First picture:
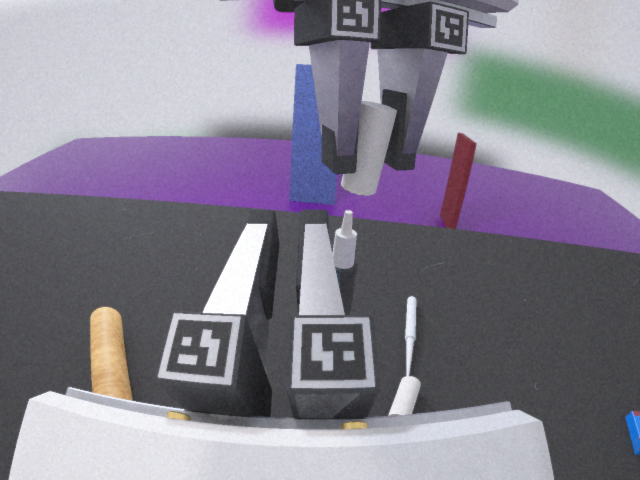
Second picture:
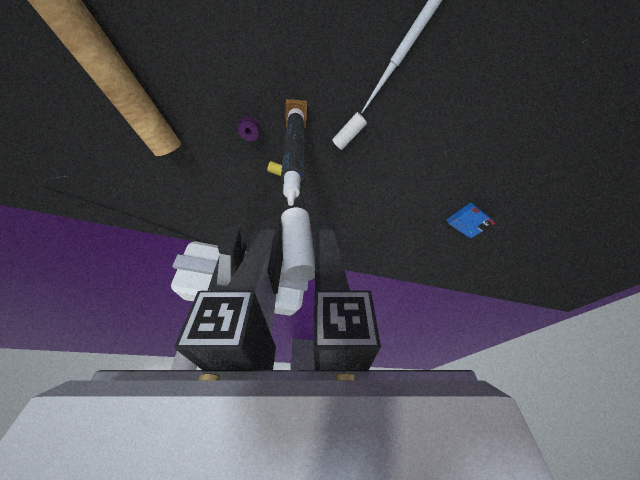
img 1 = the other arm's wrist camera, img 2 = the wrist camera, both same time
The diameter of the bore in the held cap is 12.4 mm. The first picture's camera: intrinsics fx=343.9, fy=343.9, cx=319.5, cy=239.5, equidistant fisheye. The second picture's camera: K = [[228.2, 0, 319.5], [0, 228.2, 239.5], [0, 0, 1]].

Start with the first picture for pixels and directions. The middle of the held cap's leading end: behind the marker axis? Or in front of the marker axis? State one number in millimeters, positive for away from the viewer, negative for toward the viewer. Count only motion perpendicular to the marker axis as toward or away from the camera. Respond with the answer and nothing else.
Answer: +0.6
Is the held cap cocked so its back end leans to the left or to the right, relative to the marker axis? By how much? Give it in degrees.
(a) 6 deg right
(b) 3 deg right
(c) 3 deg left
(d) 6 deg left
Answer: a
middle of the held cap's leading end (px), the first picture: (358, 188)
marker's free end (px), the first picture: (348, 211)
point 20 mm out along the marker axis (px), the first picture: (353, 168)
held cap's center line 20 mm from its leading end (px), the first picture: (369, 143)
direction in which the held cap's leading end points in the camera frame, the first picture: [-0.17, 0.83, 0.52]
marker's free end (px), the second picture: (290, 203)
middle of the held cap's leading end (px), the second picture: (295, 217)
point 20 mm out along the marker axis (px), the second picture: (289, 227)
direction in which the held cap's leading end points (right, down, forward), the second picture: [-0.14, -0.77, 0.62]
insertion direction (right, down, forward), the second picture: [-0.05, -0.74, 0.67]
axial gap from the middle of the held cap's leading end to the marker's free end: 11.5 mm
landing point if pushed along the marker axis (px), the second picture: (295, 204)
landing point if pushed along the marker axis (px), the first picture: (355, 212)
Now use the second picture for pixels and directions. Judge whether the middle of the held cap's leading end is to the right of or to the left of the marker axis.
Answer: right
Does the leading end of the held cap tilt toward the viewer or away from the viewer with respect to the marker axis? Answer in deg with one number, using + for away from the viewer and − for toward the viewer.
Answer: -3
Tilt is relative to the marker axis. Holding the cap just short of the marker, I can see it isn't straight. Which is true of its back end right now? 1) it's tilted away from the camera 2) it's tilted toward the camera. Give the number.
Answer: 1
